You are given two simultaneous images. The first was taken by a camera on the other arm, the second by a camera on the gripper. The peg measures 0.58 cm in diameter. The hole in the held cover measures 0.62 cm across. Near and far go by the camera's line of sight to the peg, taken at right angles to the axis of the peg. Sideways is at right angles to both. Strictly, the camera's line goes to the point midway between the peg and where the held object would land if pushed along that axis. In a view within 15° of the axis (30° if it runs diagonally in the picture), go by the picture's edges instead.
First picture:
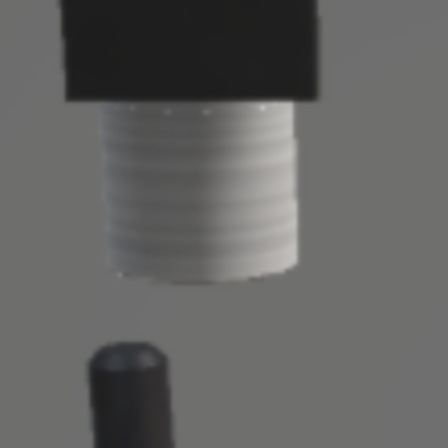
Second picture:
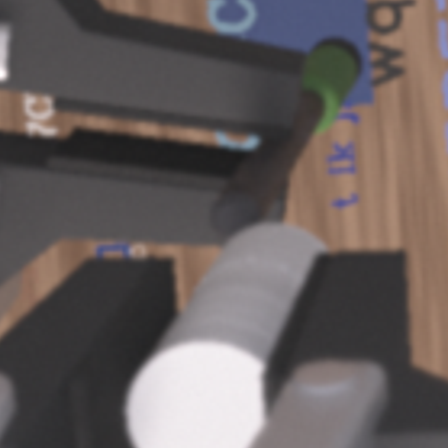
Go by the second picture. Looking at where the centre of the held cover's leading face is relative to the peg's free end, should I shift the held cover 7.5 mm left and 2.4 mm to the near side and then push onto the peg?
Yes. It's already straight, so go ahead.
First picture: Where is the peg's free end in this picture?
(126, 348)
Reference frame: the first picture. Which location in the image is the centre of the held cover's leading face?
(204, 265)
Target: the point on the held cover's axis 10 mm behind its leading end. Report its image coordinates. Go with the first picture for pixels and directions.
(198, 131)
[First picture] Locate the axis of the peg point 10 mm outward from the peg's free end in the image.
(115, 210)
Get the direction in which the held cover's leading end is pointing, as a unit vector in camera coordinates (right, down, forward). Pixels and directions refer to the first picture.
[-0.01, 0.95, 0.30]
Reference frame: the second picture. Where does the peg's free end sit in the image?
(233, 219)
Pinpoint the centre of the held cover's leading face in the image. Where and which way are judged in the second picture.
(277, 283)
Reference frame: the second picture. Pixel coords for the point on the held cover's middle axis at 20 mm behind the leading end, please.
(239, 355)
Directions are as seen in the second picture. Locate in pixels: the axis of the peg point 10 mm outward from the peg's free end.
(216, 247)
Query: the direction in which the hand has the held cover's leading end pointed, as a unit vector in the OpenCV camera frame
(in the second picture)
[-0.02, -0.23, 0.97]
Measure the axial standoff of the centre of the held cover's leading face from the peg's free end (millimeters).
4.8
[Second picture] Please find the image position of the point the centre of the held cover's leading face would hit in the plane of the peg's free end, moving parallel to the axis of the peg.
(283, 269)
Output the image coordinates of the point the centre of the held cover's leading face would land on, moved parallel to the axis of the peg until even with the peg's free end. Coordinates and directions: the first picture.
(208, 328)
